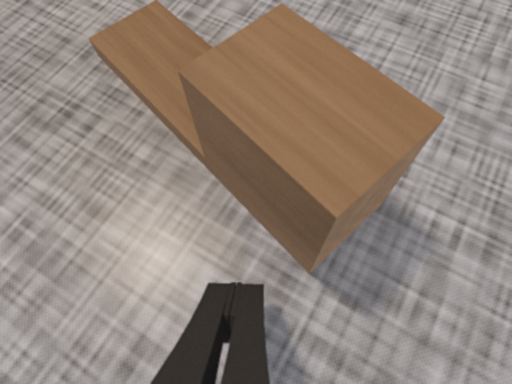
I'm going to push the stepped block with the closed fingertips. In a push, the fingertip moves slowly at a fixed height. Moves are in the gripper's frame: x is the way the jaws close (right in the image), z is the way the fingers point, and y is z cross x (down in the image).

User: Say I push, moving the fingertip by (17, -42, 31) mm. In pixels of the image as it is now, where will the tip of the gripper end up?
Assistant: (289, 152)

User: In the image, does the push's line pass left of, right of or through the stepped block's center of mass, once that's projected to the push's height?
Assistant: Right of it

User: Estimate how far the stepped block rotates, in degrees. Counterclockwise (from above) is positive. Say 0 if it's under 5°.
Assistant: 20
